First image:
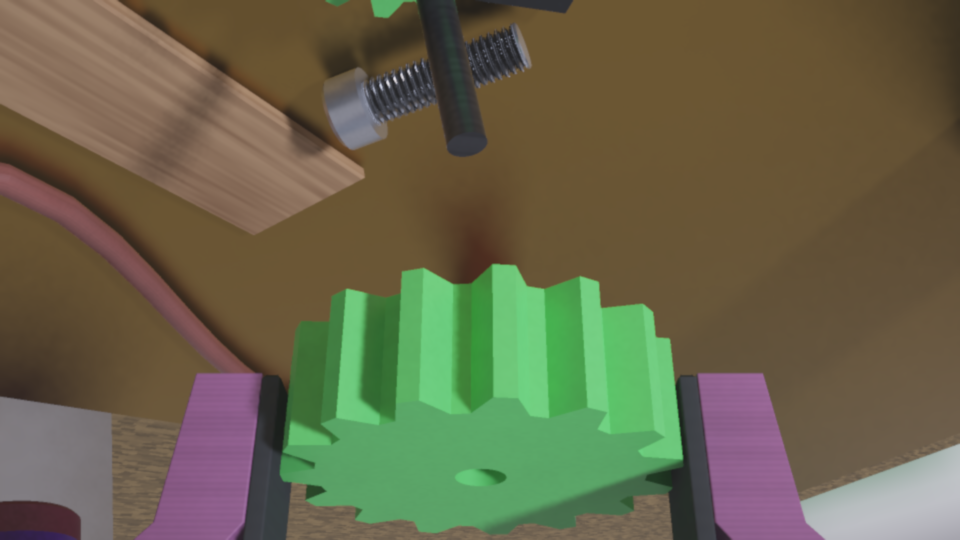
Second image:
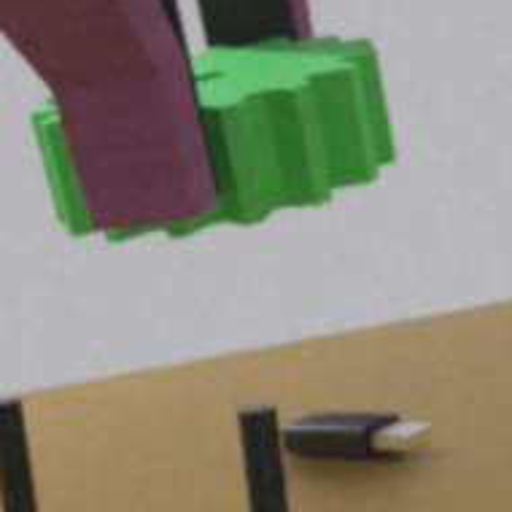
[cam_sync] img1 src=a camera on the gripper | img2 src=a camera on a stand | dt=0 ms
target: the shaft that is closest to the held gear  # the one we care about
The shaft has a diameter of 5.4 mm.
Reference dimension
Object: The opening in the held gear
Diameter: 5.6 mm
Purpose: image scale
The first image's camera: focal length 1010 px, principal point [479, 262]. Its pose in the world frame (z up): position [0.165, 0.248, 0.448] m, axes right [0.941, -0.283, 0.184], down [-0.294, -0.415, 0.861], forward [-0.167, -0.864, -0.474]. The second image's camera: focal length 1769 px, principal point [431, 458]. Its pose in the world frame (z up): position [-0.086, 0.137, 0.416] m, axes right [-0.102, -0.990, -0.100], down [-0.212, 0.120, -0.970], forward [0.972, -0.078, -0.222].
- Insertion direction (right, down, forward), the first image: [-0.18, -0.86, 0.47]
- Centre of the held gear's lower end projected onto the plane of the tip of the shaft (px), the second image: [257, 414]
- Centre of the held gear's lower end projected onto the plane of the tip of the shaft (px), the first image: [438, 154]
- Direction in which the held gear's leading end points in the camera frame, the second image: [0.17, 0.91, 0.39]
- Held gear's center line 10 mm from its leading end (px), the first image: [480, 442]
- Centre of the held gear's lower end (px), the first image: [480, 360]
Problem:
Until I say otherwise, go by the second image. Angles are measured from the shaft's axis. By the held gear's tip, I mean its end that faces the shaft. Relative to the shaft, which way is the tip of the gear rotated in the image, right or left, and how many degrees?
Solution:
Right, 5.4 degrees
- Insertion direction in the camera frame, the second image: [0.10, 0.97, 0.22]
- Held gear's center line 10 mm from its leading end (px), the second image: [211, 109]
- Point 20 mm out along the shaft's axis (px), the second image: [237, 259]
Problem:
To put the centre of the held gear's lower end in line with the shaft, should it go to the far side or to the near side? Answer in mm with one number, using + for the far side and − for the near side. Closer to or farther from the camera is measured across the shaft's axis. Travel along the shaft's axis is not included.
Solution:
4
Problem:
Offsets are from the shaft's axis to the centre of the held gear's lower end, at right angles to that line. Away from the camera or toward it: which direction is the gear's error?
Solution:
Toward the camera.
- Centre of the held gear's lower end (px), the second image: [228, 186]
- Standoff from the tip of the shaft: 30 mm
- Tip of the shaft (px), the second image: [256, 408]
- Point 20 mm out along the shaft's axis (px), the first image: [496, 278]
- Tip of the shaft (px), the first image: [467, 144]
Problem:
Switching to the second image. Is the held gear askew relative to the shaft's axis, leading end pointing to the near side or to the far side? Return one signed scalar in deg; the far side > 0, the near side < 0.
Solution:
9.4
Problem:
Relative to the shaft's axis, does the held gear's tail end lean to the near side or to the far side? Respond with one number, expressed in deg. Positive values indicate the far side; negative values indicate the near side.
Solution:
-9.4
